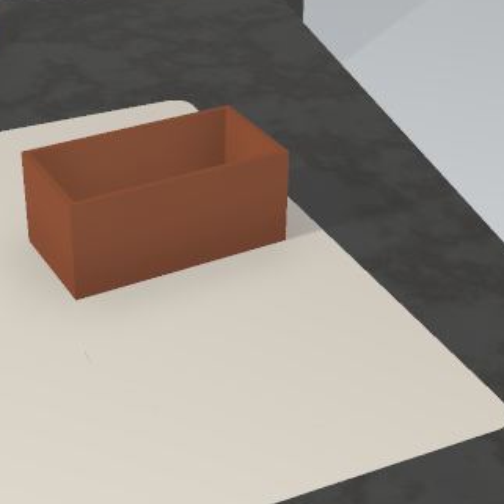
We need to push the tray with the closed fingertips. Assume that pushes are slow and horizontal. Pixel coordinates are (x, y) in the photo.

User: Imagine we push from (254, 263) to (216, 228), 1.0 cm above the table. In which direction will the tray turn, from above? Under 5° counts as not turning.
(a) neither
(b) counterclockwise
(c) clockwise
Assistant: b
